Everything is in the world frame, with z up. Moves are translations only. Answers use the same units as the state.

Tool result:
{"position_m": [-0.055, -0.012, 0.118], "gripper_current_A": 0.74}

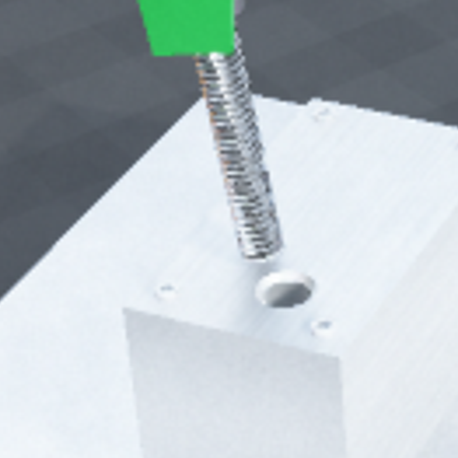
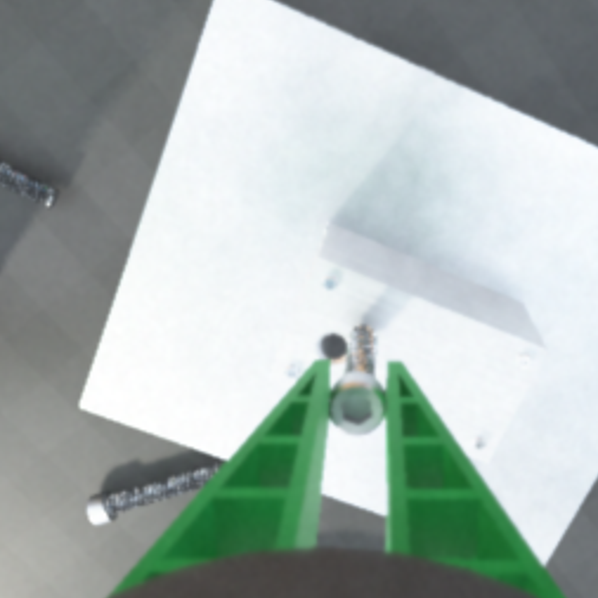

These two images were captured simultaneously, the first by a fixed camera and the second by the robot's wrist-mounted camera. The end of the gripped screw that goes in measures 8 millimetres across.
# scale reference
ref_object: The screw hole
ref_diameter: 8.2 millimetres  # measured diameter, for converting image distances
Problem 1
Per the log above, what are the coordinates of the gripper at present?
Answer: [-0.055, -0.012, 0.118]

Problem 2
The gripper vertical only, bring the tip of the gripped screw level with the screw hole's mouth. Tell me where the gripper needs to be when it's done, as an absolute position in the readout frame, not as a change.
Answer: [-0.055, -0.012, 0.116]

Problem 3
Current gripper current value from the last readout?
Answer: 0.74 A

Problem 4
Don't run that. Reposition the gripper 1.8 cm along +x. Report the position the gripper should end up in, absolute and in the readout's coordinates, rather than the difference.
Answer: [-0.037, -0.012, 0.118]
